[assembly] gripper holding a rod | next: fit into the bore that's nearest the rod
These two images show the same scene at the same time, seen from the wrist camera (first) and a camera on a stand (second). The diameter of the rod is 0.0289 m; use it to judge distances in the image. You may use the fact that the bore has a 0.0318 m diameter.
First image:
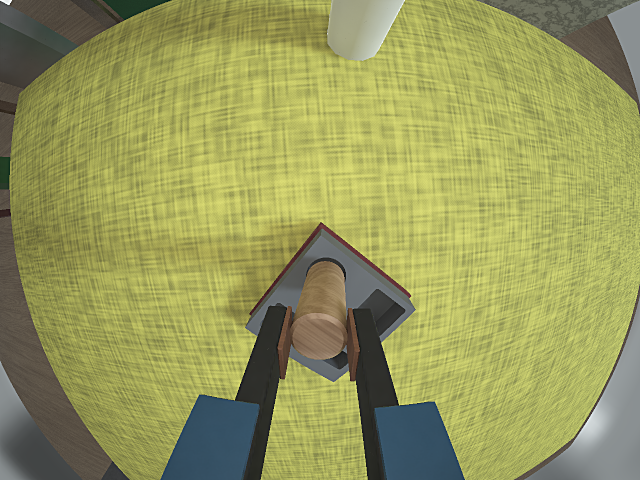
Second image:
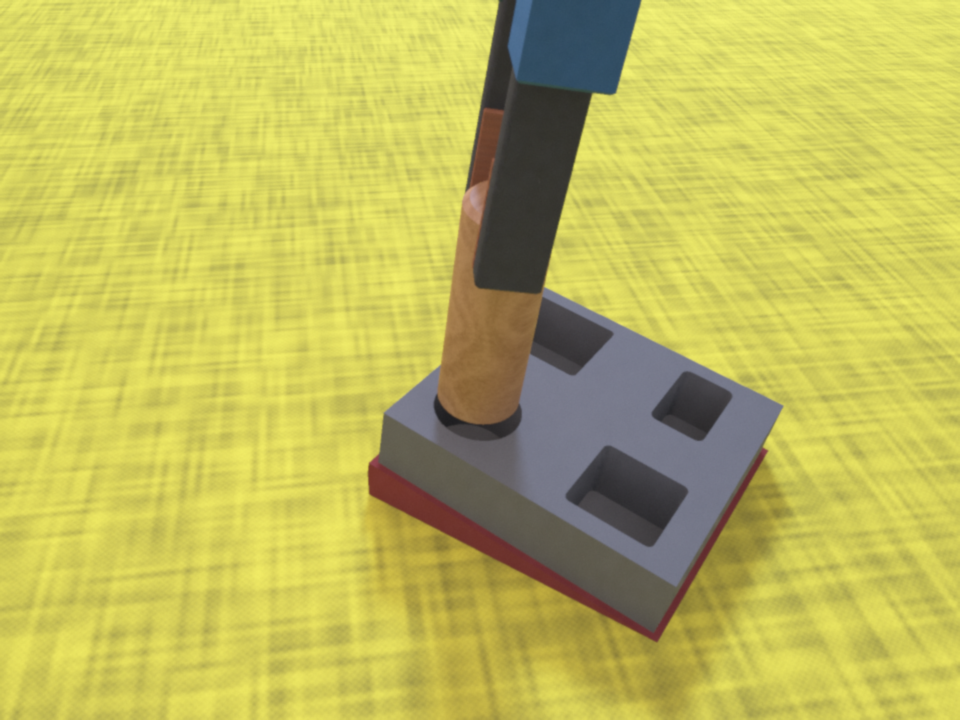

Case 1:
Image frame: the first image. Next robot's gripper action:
It's lined up and straight, so guide it straight in.
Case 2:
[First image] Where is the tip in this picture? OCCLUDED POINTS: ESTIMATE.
(325,278)
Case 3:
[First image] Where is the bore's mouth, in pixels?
(326,276)
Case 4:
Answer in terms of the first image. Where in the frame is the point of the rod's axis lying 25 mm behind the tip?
(323,291)
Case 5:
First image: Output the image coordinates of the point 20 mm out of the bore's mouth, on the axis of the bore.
(325,287)
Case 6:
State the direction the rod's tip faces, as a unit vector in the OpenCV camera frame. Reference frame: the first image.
[0.07, -0.23, 0.97]
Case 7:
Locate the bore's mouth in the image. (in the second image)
(478,408)
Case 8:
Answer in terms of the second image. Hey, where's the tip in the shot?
(477,398)
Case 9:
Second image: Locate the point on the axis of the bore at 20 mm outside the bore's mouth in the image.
(486,366)
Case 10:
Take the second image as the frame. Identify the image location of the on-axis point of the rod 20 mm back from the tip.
(485,356)
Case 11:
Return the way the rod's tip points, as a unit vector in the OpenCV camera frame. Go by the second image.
[-0.12, 0.74, 0.67]
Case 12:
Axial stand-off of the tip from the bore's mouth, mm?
5 mm
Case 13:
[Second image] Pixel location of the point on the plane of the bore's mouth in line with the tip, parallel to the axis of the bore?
(475,409)
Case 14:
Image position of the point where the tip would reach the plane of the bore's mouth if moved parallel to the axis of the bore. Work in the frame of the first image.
(325,275)
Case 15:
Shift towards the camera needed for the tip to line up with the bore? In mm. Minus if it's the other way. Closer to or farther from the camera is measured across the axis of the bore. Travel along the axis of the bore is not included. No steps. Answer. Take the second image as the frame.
-1
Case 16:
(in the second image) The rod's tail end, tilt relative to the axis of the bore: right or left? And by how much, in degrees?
1 degree left
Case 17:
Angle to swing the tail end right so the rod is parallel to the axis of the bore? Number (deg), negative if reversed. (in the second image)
1
